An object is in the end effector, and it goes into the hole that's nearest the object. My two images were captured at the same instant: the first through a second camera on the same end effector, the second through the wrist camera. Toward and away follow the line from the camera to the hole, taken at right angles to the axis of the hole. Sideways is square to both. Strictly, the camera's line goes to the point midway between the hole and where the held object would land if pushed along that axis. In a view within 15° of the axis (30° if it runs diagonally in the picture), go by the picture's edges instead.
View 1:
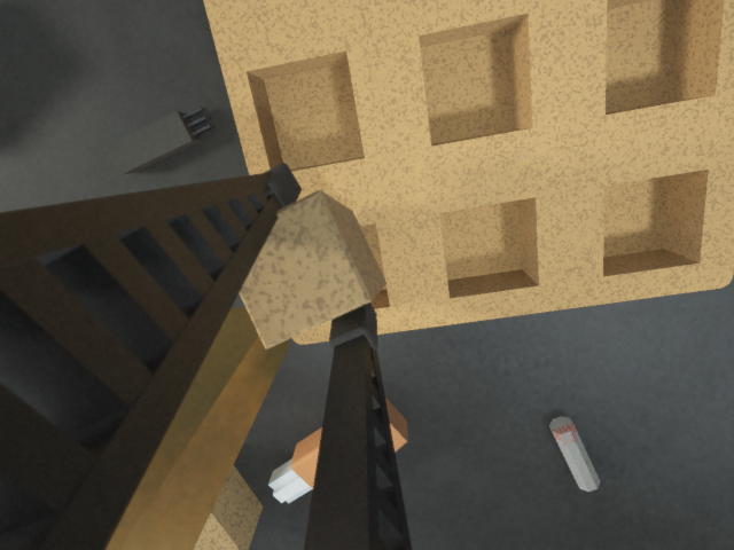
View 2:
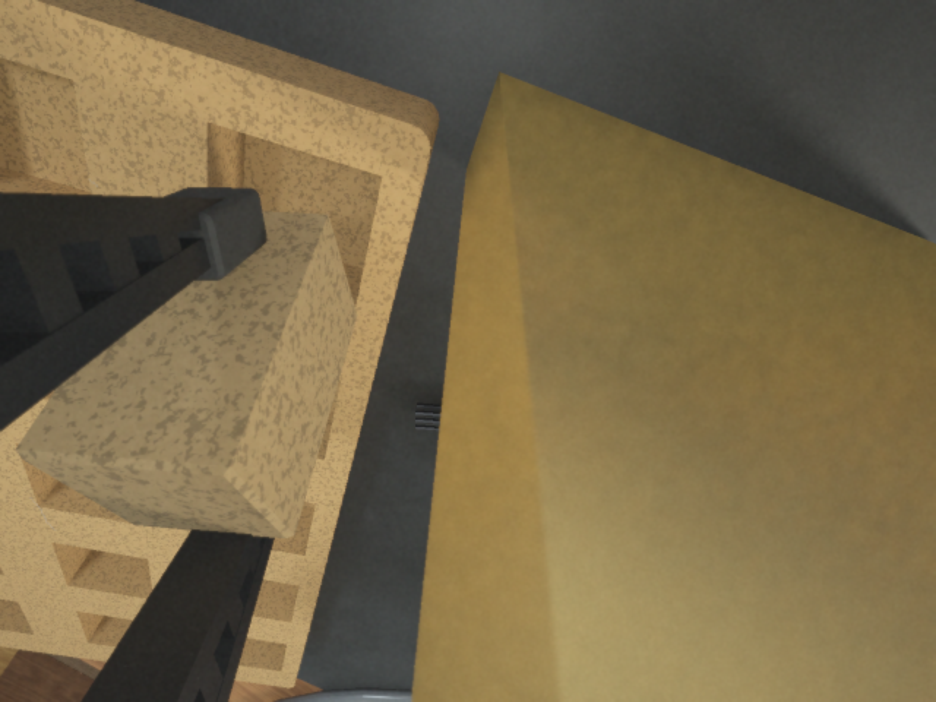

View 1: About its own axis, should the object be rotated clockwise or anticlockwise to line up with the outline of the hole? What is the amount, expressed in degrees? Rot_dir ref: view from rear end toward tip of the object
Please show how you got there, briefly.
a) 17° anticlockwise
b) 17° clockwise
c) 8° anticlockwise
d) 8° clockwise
Across its tip, its midline runs from (318, 230) to (350, 297)
Matched to the hole, that would run from (329, 227) to (340, 300)
So it's rolled about 17° anticlockwise
Answer: b
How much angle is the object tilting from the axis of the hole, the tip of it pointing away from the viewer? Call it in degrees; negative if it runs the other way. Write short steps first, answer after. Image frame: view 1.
Tip at (334, 264)
30 mm back along its center line: (304, 269)
If it were straight, that would be at (316, 308)
The difference has a component of 30.4 px toward the viewer
At about 4.53 px/mm, that's 30.4 / 4.53 = 6.7 mm
Its rear end leans asin(6.7 / 30) = 13° that way, so its tip points away from the viewer
Answer: 13
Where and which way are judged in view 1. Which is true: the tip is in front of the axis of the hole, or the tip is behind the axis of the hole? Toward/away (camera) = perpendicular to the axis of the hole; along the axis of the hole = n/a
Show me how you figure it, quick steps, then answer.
View 1: tip at (334, 264), hole at (339, 273)
View 2: tip at (278, 263), hole at (289, 227)
Let g be the gap along the axis, d the offset away from view 1's camera, and s the offset to the right in view 1
s ≈ -2.3 mm
In view 1 it looks -1.9 mm out along the axis: 0.34 g + 0.94 d + 0.03 s = -1.9
In view 2 it looks 5.7 mm out along the axis: 0.52 g - 0.85 d - 0.09 s = 5.7
Solving: g = 4.6 mm, d = -3.6 mm
Answer: In front
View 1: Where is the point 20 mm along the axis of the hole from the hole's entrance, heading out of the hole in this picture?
(330, 299)
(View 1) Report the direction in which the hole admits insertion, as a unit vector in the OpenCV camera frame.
[0.05, -0.32, 0.94]
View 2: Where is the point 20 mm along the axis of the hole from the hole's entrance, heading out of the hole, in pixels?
(241, 291)
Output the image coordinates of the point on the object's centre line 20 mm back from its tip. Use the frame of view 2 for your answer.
(232, 366)
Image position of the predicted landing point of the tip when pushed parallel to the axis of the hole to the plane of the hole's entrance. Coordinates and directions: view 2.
(287, 250)
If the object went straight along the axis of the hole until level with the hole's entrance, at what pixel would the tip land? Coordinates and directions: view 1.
(336, 259)
